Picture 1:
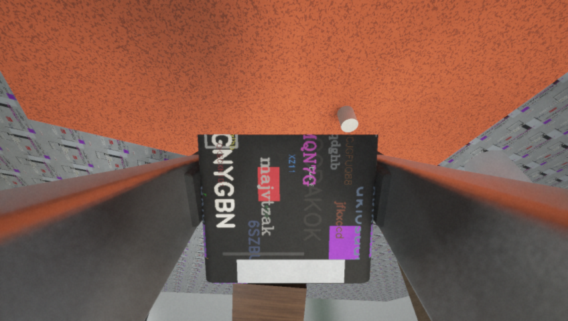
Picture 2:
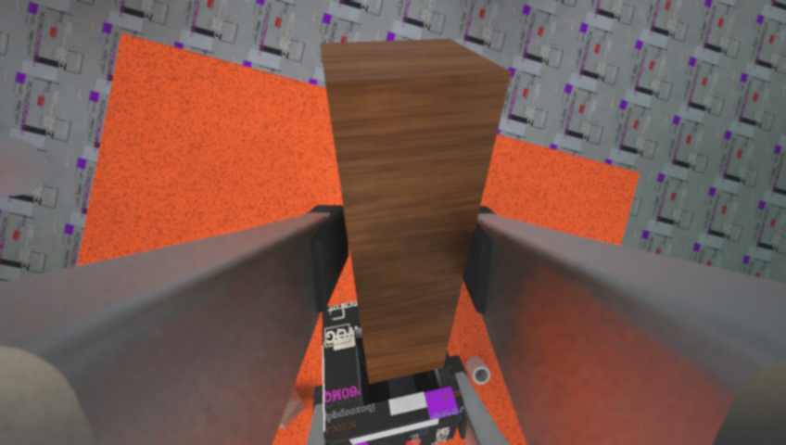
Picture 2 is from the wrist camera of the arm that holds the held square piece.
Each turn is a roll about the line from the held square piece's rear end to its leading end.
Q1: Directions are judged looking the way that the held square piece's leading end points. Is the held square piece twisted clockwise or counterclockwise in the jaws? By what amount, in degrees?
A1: counterclockwise, 13°
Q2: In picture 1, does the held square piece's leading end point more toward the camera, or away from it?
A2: toward
